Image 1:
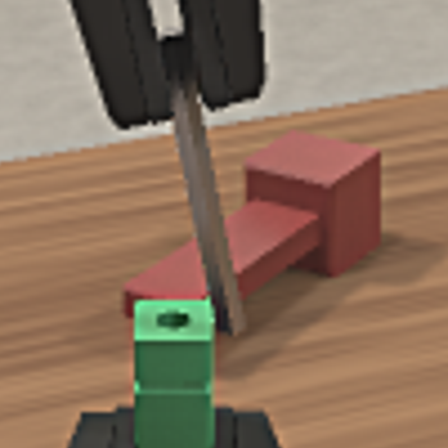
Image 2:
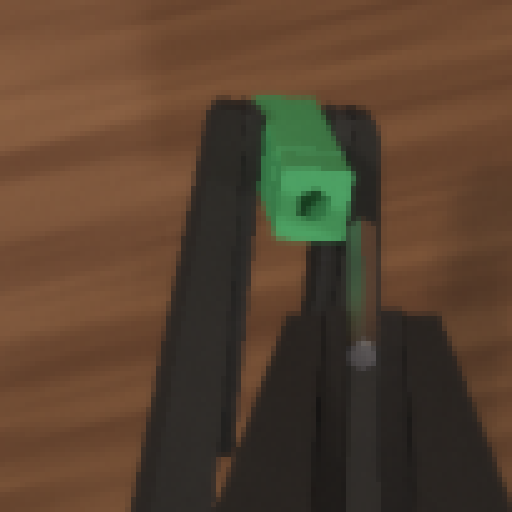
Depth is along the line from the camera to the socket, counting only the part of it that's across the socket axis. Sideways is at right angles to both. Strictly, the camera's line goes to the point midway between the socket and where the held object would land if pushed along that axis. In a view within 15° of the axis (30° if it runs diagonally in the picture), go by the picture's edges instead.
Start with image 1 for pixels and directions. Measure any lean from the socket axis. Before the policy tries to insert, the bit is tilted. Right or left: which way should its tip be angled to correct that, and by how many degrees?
Left, 11.0 degrees
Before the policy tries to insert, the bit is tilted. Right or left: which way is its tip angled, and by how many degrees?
Right, 11.0 degrees
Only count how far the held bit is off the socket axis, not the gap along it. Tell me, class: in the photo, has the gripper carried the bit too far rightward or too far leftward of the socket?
It has carried it too far rightward.
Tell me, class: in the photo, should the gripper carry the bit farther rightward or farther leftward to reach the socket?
It should carry it farther leftward.
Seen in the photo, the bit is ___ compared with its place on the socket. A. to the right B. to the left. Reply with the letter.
A
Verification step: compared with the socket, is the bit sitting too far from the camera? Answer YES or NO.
NO
